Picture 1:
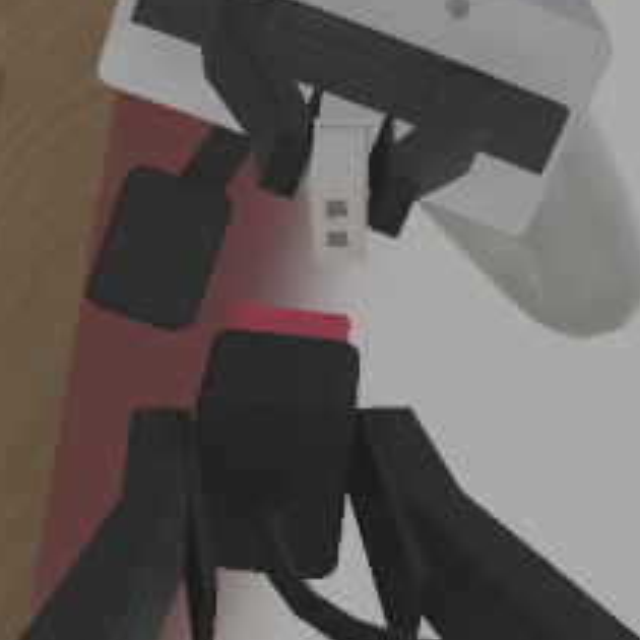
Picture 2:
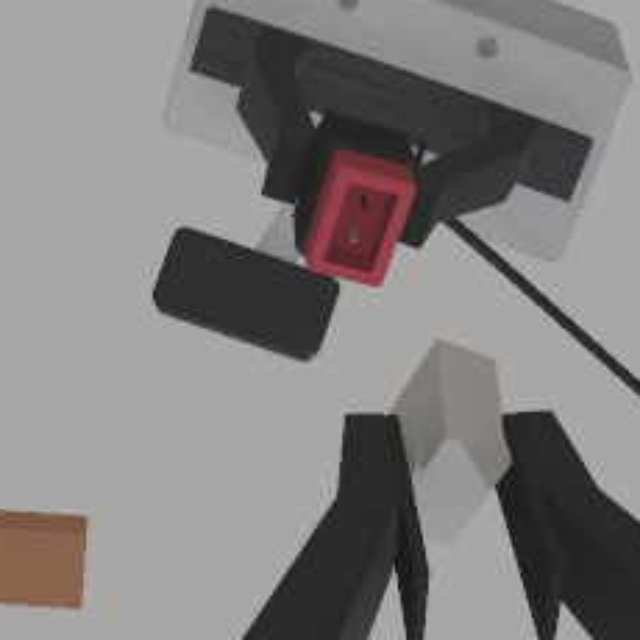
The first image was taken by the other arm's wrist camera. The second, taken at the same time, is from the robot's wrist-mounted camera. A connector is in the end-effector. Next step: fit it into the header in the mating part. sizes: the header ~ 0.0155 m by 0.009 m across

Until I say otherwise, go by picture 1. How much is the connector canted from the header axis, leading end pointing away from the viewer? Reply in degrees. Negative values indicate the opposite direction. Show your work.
Leading end at (337, 224)
10 mm back along its center line: (339, 190)
If it were straight, that would be at (339, 200)
The difference has a component of 10.0 px toward the viewer
At about 5.49 px/mm, that's 10.0 / 5.49 = 1.8 mm
Its tail end leans asin(1.8 / 10) = 10° that way, so its leading end points away from the viewer
Answer: 10
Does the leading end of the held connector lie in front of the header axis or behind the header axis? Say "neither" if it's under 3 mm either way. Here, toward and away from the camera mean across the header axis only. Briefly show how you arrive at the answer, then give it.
Leading end at (337, 224), header at (285, 381)
Gap along the axis ≈ 60.4 mm
Pushed straight in, it lands at (315, 419)
Its miss has a component of 33.8 px away from the viewer
Scale that way ≈ 6.92 px/mm
Offset = 33.8 / 6.92 = 4.9 mm
Answer: behind
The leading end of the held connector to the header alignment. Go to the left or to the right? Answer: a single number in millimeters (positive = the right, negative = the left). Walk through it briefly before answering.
Leading end at (337, 224), header at (285, 381)
Gap along the axis ≈ 60.4 mm
Pushed straight in, it lands at (315, 419)
Its miss has a component of 34.4 px to the right
Scale that way ≈ 8.06 px/mm
Offset = 34.4 / 8.06 = 4.3 mm
Answer: -4.3
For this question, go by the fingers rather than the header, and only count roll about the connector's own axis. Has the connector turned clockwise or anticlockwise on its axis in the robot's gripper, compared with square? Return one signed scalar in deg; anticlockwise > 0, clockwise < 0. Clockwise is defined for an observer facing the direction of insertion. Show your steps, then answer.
Across its leading end, its midline runs from (311, 224) to (363, 224)
Square in the fingers, that would run from (312, 215) to (361, 232)
So it's rolled about 23° clockwise
Answer: -23
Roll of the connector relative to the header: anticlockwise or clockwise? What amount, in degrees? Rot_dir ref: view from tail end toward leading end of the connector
clockwise, 7 degrees
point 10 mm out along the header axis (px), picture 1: (291, 342)
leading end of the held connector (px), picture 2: (439, 387)
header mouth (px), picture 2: (360, 228)
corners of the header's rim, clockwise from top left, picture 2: (349, 182), (399, 195), (371, 273), (323, 261)
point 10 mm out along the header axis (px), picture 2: (365, 252)
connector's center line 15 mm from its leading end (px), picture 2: (446, 466)
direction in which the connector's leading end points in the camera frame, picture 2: [0.00, -0.68, 0.73]
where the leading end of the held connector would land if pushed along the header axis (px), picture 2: (392, 208)
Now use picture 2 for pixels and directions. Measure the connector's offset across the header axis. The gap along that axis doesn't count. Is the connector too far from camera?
No
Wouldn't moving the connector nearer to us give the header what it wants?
No
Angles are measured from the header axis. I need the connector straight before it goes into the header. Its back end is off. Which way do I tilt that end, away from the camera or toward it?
Toward the camera.
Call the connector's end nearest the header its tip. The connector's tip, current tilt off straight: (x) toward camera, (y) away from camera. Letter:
x
